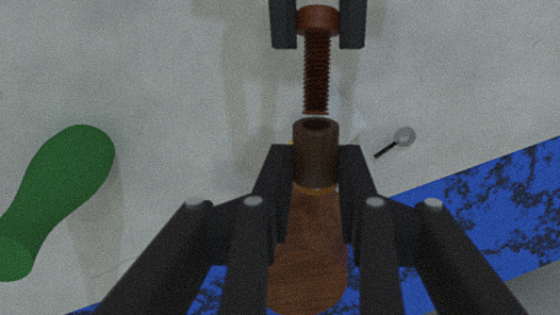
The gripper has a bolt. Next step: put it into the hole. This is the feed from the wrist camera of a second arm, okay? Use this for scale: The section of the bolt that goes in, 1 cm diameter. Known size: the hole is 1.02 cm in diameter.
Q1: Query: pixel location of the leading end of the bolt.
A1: (315, 114)

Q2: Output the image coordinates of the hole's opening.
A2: (315, 124)

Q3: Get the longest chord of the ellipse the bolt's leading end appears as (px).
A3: 27 px

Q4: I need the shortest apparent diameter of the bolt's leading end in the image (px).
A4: 2 px

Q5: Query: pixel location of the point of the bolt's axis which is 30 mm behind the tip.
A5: (317, 29)

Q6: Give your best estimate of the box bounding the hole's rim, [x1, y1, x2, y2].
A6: [301, 119, 330, 130]

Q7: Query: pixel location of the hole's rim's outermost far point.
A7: (315, 119)

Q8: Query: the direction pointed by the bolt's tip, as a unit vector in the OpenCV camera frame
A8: [-0.03, 1.00, 0.01]

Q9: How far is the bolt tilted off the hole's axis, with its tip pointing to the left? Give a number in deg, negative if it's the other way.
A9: 1

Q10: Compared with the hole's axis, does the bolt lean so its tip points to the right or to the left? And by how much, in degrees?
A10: Left, 1°

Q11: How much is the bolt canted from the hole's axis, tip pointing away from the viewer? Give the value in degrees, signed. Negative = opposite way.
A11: -24

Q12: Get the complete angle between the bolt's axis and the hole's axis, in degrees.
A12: 24°
